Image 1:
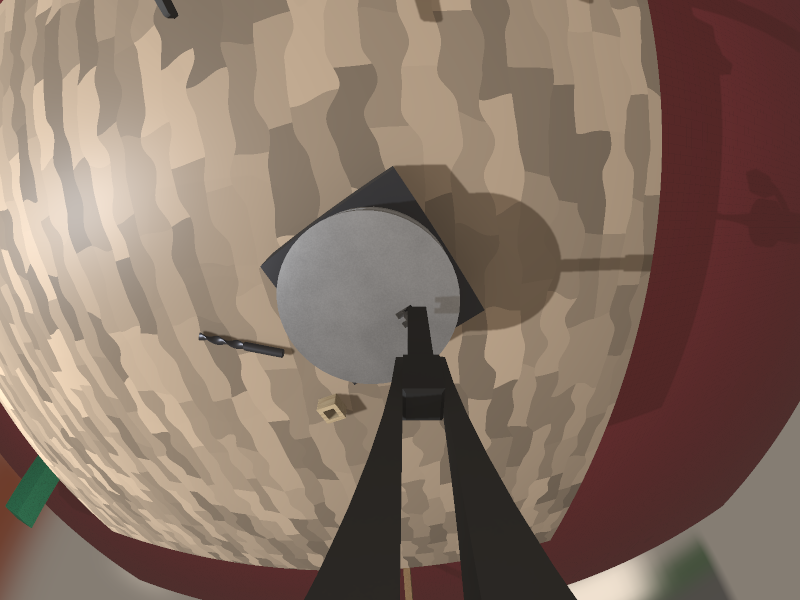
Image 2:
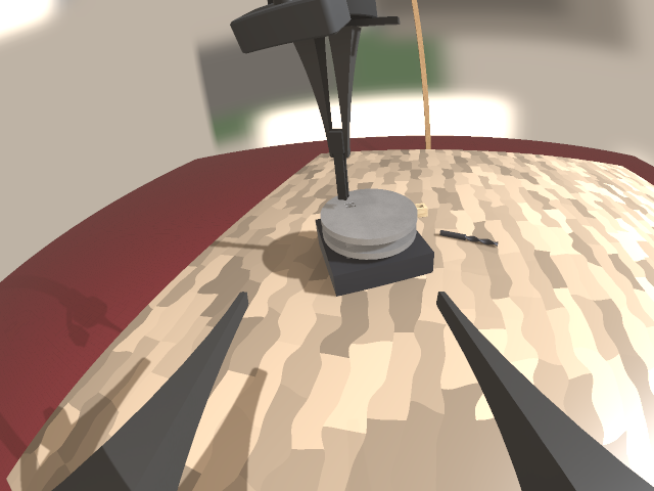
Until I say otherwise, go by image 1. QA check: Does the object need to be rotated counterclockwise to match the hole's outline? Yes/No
Yes
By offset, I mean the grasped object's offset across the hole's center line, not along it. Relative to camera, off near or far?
Near
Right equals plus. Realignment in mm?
-4 mm
